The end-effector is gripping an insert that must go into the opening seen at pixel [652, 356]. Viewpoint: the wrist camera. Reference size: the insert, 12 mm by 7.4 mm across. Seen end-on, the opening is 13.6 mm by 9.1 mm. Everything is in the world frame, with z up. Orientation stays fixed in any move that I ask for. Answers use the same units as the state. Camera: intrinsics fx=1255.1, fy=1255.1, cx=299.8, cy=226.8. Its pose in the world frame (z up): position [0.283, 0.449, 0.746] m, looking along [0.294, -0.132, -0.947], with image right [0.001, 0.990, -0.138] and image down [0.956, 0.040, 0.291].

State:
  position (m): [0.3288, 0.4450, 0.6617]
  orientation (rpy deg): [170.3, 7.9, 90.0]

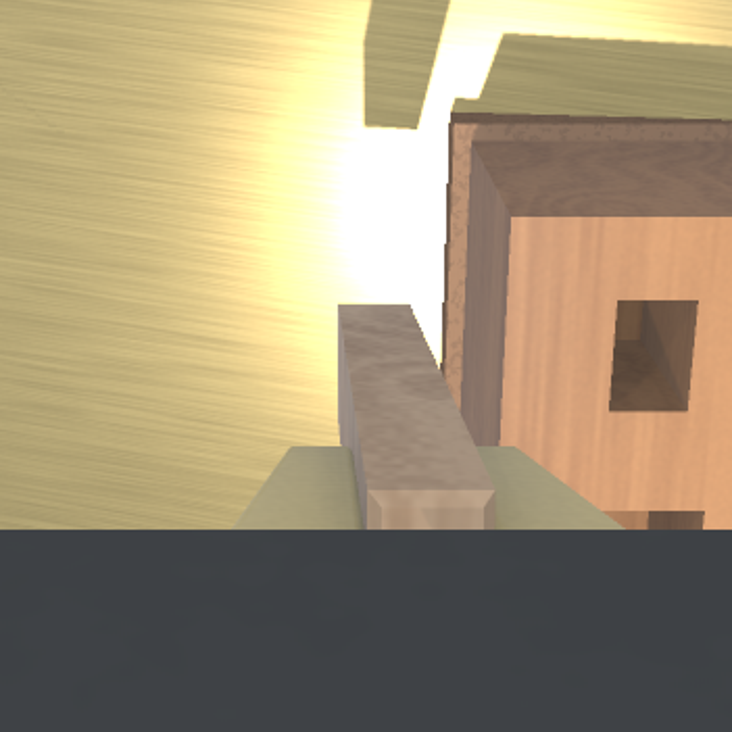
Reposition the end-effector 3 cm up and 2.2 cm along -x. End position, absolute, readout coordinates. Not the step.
[0.3068, 0.4450, 0.6917]
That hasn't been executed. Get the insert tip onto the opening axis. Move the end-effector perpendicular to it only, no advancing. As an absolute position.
[0.3333, 0.4771, 0.6575]
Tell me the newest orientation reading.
[170.3, 7.9, 90.0]
